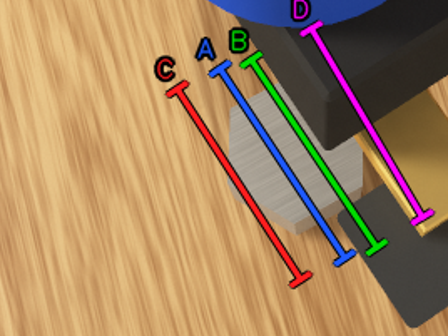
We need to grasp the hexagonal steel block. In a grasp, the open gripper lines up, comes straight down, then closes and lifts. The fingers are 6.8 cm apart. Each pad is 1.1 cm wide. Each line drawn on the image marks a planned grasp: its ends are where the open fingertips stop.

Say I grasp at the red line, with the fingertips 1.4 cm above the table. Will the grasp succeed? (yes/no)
no
